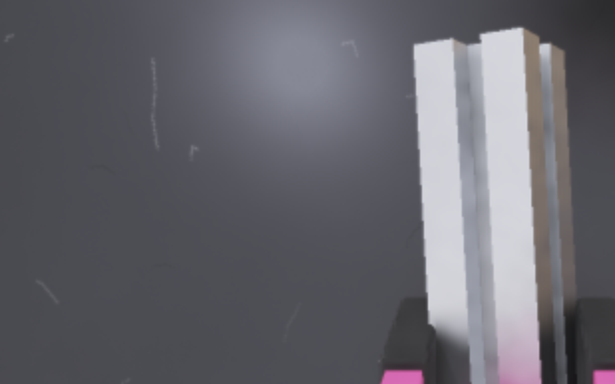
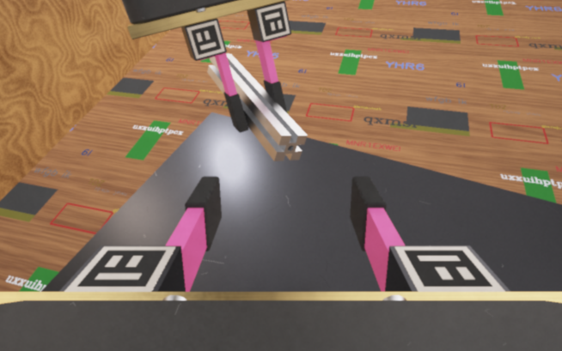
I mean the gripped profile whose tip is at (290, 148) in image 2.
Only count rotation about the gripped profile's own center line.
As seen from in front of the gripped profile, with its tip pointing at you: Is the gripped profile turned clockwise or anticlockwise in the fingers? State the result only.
Clockwise

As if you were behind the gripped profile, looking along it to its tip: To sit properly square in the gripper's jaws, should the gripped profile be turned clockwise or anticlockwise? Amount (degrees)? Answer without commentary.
Clockwise, 23 deg
